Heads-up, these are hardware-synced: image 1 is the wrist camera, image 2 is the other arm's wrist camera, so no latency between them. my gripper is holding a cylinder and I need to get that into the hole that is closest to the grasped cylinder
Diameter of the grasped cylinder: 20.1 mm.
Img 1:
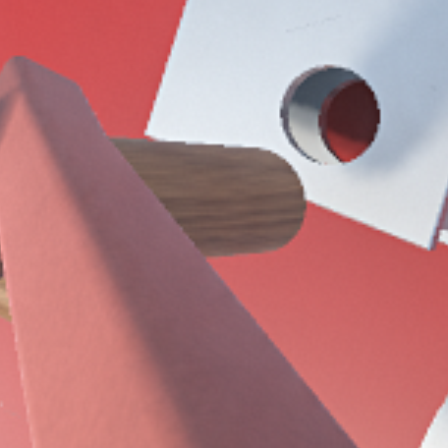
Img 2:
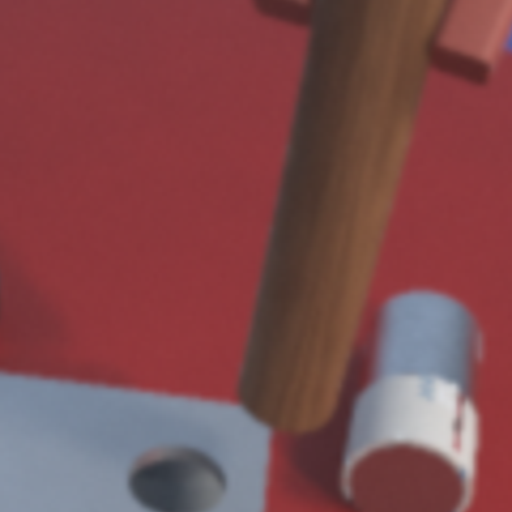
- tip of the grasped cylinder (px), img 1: (255, 199)
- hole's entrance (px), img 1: (328, 114)
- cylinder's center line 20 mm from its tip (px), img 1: (208, 199)
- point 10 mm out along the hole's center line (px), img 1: (311, 110)
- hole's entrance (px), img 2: (176, 480)
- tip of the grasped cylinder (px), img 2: (285, 396)
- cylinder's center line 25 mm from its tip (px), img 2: (309, 301)
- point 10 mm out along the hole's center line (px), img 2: (180, 448)
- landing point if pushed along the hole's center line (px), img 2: (267, 488)
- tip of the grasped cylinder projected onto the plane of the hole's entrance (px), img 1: (307, 203)
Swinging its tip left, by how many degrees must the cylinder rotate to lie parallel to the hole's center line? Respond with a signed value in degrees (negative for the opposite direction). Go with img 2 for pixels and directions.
-2
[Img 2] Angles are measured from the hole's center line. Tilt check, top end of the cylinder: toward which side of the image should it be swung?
Left
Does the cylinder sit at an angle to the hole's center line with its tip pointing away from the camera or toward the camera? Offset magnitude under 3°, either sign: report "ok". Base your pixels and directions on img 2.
ok
